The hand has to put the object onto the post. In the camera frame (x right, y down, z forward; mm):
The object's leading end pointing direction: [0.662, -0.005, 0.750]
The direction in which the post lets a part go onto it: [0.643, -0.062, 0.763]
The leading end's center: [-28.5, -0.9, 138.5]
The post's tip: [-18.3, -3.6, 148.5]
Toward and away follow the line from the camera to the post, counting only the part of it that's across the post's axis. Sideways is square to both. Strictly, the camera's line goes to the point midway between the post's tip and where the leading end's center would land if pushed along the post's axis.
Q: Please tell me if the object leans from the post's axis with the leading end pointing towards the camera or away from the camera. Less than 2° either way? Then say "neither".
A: neither
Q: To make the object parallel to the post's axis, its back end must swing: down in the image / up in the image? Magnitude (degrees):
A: 3.3° down
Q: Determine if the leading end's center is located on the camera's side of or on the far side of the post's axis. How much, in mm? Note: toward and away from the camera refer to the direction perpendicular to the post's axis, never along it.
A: 1.4 mm to the far side
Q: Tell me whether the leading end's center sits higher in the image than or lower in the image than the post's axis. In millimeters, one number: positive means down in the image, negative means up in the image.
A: 1.8
